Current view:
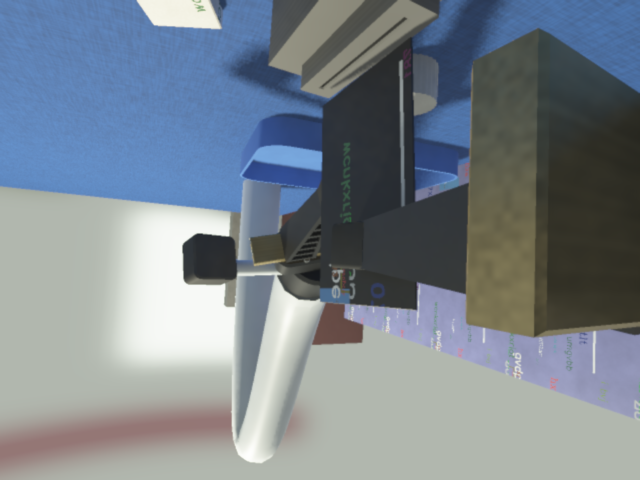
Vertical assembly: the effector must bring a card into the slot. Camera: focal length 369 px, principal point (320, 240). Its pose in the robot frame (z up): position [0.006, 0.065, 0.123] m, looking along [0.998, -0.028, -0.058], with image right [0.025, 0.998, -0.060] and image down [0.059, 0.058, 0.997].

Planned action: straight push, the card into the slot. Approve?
Not yet. Tilt the card's rear end 3 deg to the left and 3 deg further from the camera, pivoting on its leading end. Turn it 3 deg anticlockwise, as seen from its rear end. Move the card 1.7 mm to the left and 4.0 mm nearer to the camera. Then slide it straight in.

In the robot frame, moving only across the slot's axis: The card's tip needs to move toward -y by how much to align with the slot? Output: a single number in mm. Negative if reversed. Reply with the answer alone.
1.9

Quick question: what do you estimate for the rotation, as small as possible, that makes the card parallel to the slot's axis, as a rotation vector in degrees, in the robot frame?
[3, 4, 0]

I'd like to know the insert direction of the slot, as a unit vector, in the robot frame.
[0.00, 0.00, -1.00]

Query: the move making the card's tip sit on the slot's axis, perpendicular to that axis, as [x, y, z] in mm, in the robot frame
[-3.9, -1.9, 0.0]

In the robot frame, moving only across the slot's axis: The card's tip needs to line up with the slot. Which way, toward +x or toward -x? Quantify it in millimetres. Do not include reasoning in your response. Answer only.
-x, 3.9 mm
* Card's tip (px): (360, 76)
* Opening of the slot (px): (356, 59)
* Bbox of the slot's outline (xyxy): [321, 20, 405, 87]
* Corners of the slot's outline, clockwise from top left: (321, 87), (402, 20), (405, 22), (324, 87)
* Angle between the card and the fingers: 86 deg
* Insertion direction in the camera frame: [0.06, -1.00, 0.06]
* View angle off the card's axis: 59 deg
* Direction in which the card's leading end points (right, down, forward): [0.01, -0.99, 0.12]
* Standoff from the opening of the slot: 4.4 mm
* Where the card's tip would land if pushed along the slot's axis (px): (360, 65)
